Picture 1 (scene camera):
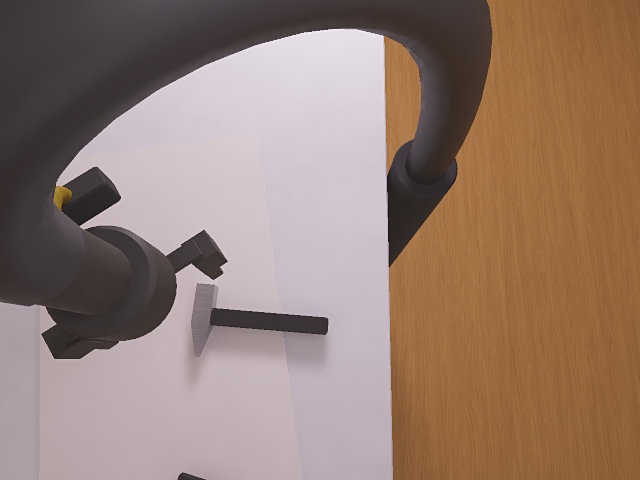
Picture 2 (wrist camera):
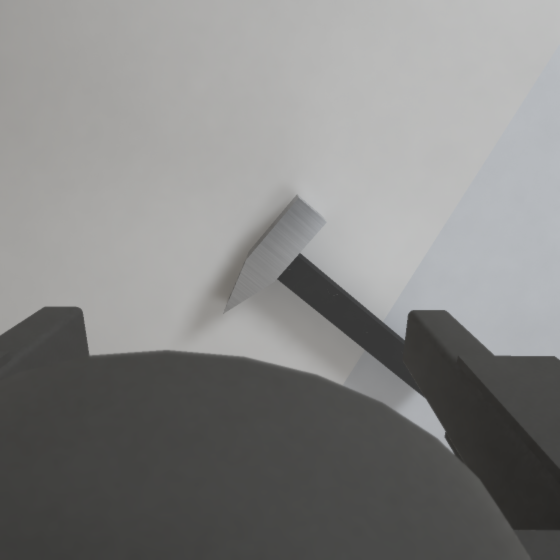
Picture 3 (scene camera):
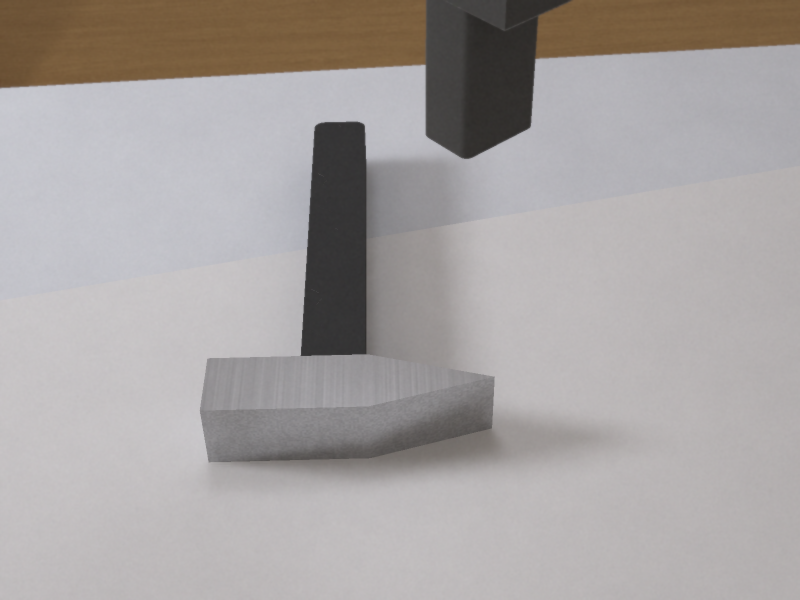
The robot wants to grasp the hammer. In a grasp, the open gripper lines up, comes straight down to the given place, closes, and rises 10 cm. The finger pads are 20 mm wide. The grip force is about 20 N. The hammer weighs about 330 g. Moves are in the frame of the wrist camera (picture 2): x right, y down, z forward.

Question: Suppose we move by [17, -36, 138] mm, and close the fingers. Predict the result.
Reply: It's held firmly, and lifts cleanly.
